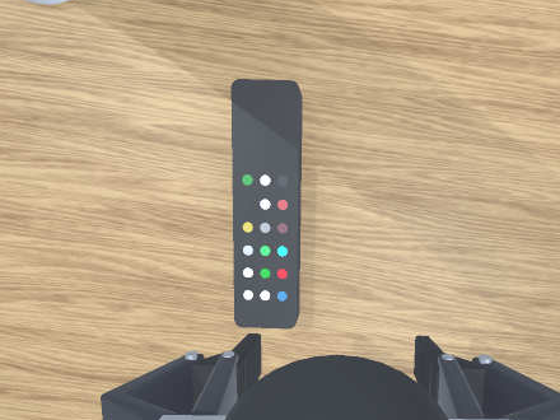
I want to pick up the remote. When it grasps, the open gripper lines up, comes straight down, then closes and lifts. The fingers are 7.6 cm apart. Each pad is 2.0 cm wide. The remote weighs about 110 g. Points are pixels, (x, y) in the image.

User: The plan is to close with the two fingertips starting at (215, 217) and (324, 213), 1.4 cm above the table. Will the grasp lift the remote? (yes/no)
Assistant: yes
